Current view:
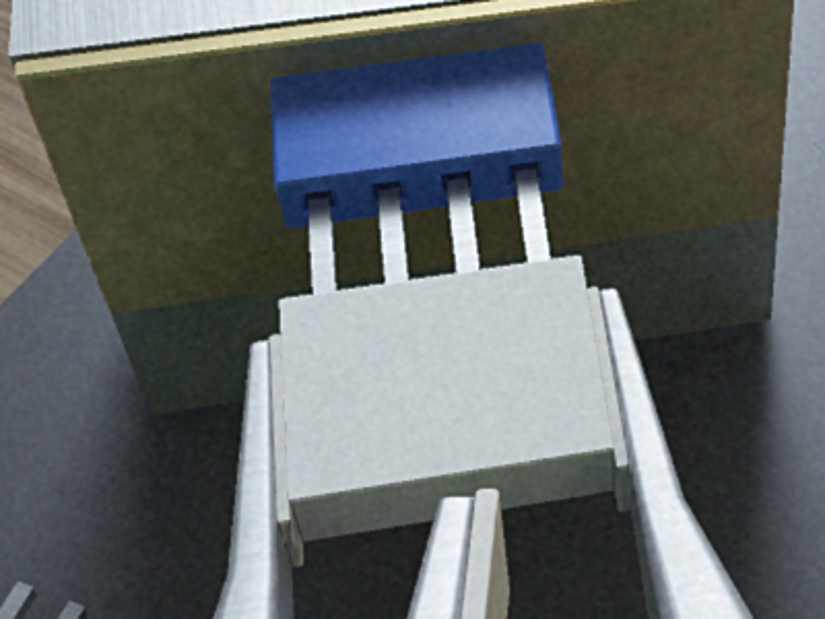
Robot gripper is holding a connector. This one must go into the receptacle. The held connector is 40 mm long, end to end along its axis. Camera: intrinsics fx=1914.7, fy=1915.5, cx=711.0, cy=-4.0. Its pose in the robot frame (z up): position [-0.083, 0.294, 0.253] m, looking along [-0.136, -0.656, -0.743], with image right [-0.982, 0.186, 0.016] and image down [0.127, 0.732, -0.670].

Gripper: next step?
It's lined up and straight, so push it straight in.

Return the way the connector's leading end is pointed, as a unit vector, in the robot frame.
[0.00, -1.00, 0.00]

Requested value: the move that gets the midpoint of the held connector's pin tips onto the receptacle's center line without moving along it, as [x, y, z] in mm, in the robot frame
[0.1, 0.0, 0.2]
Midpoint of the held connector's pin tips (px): (423, 190)
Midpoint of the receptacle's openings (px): (422, 188)
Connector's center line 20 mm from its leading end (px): (439, 335)
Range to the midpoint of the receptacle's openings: 22.7 cm
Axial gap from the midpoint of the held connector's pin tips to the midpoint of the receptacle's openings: 0.1 mm
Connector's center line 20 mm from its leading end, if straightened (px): (439, 335)
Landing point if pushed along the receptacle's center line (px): (423, 189)
